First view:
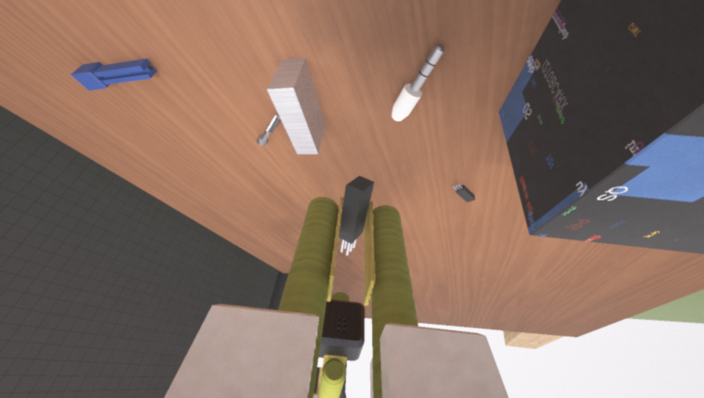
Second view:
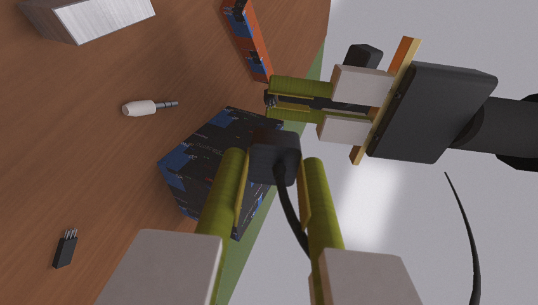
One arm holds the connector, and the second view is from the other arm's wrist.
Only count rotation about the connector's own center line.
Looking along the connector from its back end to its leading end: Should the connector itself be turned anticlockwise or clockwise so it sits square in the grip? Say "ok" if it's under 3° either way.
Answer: anticlockwise

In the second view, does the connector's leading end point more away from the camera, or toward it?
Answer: toward

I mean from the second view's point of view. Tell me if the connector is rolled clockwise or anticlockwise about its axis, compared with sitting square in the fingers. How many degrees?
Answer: 29° anticlockwise

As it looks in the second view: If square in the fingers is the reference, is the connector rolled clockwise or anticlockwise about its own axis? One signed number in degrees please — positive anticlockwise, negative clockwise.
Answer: +29

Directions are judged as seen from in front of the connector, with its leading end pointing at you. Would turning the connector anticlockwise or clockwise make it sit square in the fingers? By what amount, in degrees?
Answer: 29° clockwise
